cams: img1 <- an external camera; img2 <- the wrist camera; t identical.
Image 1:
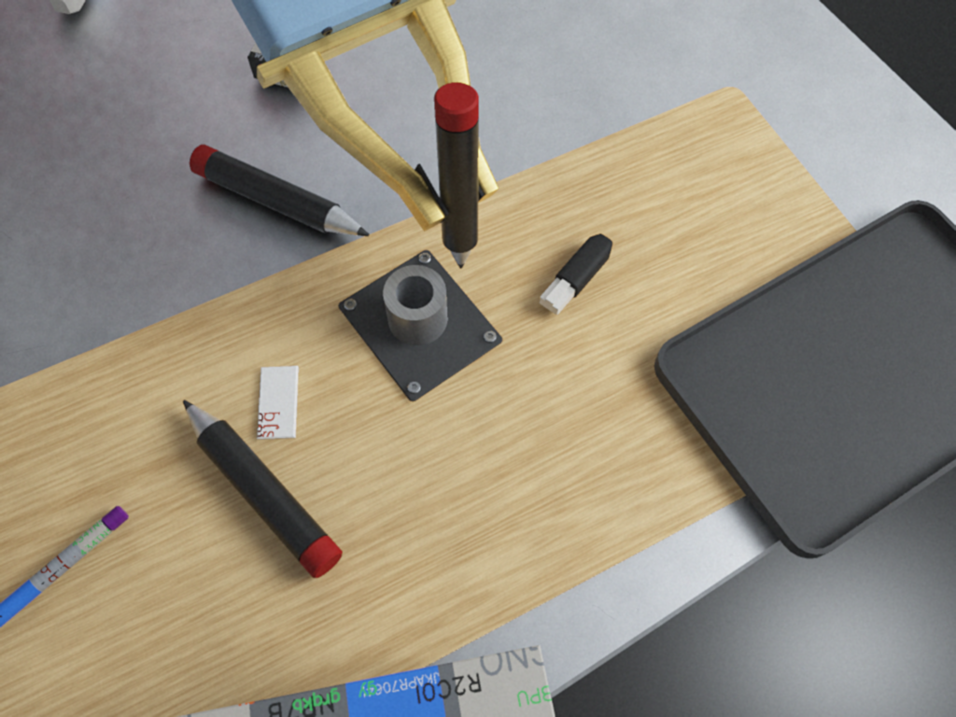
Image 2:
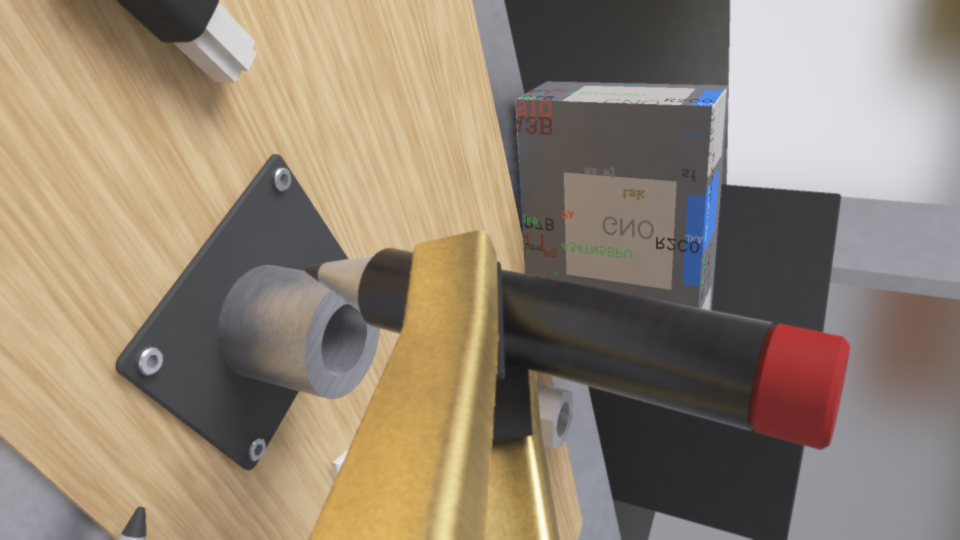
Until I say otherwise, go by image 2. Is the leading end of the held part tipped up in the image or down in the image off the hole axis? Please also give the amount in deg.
up, 3 degrees
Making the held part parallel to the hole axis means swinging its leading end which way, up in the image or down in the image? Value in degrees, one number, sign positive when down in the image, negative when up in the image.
3
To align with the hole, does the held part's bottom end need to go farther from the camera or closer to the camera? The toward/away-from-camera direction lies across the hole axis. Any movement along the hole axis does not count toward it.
farther
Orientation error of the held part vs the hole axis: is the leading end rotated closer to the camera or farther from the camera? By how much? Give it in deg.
farther, 5 degrees
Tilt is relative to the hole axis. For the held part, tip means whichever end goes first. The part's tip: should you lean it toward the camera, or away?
toward
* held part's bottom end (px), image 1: (460, 267)
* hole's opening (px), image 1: (414, 292)
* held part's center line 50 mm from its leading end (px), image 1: (459, 200)
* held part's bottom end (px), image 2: (307, 269)
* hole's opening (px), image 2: (345, 339)
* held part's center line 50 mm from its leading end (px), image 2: (494, 313)
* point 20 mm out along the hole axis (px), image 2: (411, 354)
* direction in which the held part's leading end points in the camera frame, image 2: [-0.85, -0.17, 0.50]
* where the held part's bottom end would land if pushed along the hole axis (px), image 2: (303, 268)
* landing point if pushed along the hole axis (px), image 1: (460, 268)
